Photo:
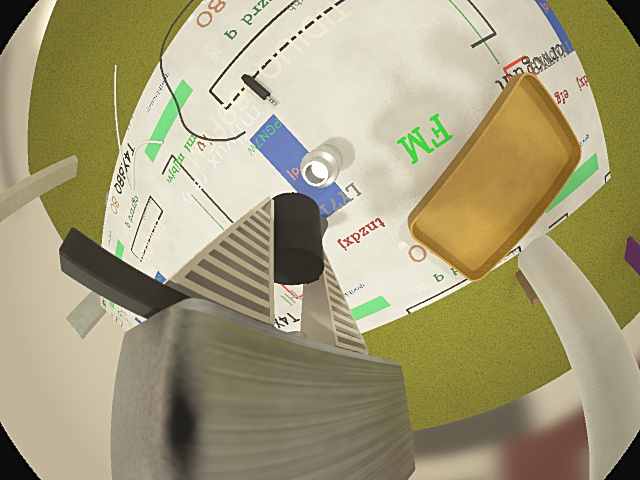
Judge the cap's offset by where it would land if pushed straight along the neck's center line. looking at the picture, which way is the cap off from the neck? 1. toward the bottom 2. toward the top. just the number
2

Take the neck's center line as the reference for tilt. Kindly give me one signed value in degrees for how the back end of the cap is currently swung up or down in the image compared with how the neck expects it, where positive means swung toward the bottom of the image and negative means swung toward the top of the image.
+19°

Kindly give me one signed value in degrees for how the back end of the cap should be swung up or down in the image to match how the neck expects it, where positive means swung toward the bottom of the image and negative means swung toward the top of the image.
-19°

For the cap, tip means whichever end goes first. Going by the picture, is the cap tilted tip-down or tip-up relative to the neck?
tip-up

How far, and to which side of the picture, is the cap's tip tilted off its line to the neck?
13° to the left

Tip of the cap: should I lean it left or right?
Right.

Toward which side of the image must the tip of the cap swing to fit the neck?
Right

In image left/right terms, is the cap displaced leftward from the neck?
No

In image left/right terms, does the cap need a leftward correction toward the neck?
Yes

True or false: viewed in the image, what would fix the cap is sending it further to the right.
False
